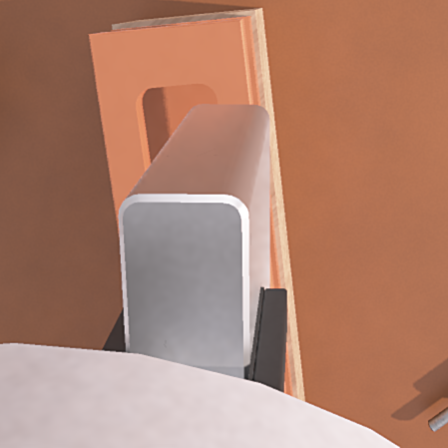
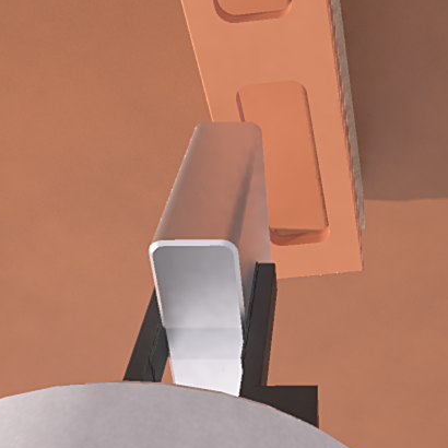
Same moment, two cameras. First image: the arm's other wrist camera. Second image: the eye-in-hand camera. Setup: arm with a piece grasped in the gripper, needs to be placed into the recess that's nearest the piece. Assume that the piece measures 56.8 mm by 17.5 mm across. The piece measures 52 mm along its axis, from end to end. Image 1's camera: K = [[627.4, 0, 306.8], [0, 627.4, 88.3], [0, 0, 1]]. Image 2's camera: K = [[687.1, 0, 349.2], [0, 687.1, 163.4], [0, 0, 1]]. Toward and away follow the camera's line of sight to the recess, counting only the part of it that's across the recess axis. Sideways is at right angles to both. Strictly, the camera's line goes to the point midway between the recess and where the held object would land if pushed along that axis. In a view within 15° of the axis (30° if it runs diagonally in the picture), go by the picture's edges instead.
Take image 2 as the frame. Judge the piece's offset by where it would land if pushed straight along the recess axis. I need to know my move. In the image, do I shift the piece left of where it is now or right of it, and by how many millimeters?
Right of it, 12.4 mm

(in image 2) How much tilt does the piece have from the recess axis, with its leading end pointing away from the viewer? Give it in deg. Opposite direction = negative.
3.5

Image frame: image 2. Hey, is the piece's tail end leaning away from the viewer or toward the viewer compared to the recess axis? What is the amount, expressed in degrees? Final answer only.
Toward, 3.5°

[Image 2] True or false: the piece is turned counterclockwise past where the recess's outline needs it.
False

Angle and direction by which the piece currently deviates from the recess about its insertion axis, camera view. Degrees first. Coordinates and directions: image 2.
6.3° clockwise

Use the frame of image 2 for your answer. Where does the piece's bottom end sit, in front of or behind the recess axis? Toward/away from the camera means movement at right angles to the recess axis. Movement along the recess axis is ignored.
Behind

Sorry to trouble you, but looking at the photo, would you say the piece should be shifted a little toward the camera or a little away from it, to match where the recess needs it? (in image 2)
toward
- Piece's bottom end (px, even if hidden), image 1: (230, 227)
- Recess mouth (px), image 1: (189, 201)
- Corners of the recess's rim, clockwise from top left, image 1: (133, 89), (215, 81), (242, 308), (165, 315)
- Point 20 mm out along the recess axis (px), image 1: (172, 231)
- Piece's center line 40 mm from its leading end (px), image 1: (201, 335)
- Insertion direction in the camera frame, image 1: [0.00, -0.15, 0.99]
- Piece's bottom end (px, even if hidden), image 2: (236, 211)
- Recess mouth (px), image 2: (286, 169)
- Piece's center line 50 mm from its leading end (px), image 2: (208, 342)
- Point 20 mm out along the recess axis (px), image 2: (282, 211)
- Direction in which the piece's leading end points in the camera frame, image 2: [-0.02, -0.51, 0.86]
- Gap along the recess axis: 18.9 mm
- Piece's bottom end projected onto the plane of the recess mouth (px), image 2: (243, 172)
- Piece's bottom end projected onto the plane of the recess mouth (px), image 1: (240, 199)
